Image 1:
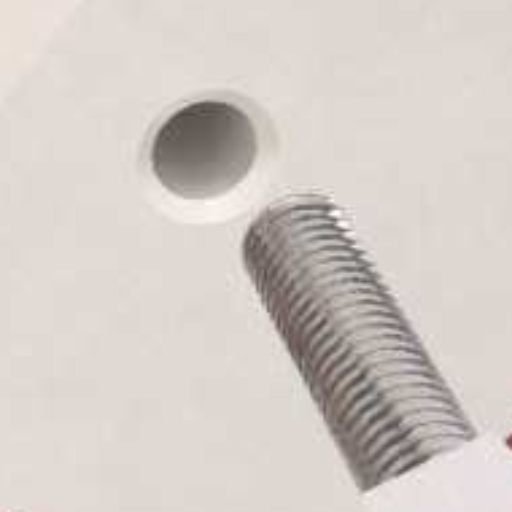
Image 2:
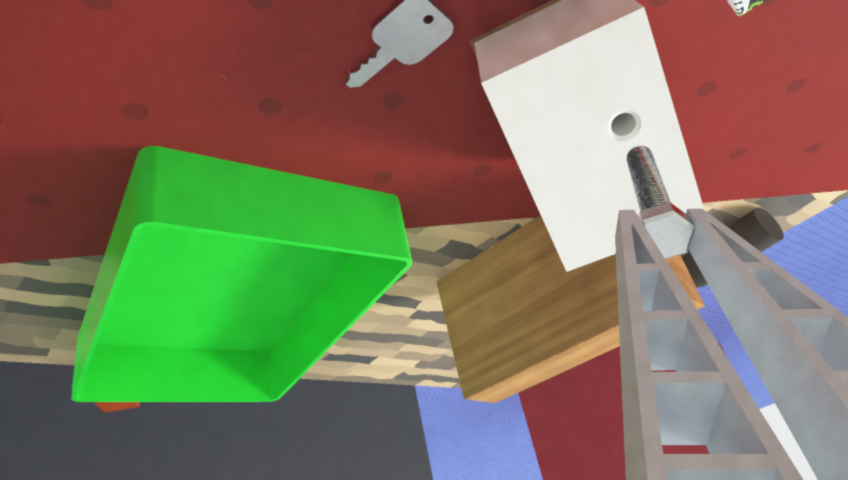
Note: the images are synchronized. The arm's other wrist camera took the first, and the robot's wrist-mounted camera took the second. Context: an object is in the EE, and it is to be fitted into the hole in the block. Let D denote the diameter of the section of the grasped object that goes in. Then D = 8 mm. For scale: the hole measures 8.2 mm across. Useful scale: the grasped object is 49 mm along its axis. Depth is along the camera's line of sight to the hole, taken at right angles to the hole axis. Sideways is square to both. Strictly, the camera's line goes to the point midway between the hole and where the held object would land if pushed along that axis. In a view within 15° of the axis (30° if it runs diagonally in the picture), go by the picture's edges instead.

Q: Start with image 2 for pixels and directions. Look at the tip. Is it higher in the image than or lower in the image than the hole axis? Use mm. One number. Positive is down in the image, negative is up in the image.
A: 2.3

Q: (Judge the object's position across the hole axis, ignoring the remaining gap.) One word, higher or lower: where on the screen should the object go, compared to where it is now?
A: higher

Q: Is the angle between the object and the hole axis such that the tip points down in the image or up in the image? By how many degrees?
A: 0°

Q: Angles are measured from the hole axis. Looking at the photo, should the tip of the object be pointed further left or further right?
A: It should be pointed further left.

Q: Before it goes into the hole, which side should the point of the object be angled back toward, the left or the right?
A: It should be angled back toward the left.
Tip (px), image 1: (293, 239)
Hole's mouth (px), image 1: (208, 157)
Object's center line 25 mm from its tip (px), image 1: (401, 433)
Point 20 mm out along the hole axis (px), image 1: (264, 258)
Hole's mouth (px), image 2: (624, 126)
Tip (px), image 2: (639, 156)
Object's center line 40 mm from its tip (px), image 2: (659, 220)
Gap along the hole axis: 19.4 mm
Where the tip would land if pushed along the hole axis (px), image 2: (623, 132)
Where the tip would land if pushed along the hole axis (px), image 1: (236, 143)
